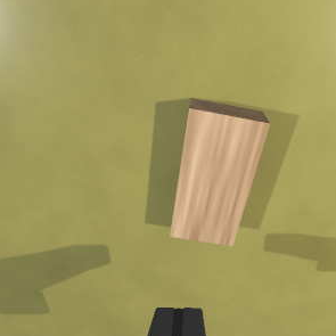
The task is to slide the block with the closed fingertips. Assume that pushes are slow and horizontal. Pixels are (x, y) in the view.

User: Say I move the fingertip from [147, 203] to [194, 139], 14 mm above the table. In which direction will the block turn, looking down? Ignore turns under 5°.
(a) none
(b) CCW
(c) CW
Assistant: c
